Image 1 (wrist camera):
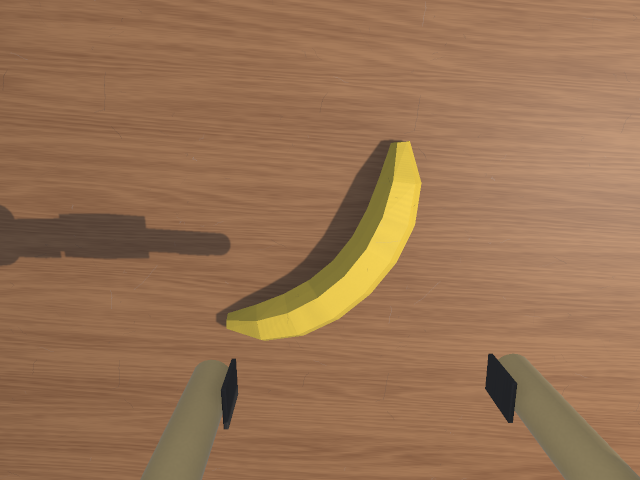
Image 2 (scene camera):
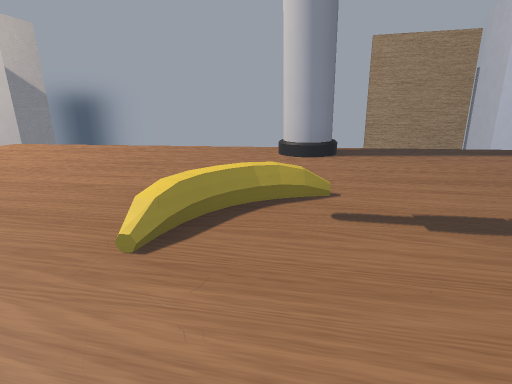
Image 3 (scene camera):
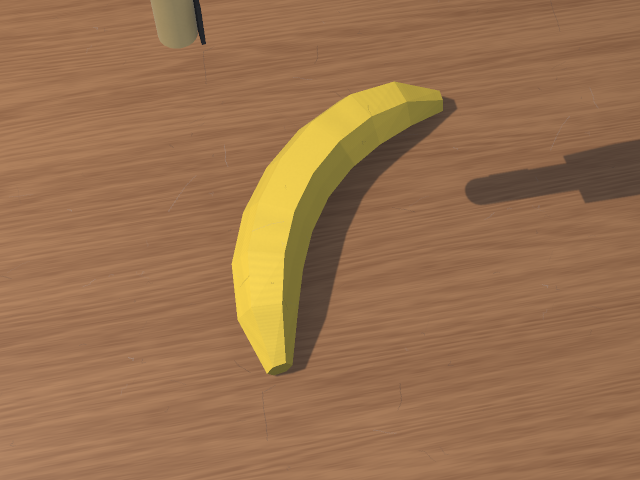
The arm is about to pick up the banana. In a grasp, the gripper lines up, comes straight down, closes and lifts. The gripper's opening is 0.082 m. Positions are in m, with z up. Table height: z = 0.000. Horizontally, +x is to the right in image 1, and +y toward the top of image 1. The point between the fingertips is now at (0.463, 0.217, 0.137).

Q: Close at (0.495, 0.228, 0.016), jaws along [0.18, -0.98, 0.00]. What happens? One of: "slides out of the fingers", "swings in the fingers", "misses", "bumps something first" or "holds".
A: bumps something first
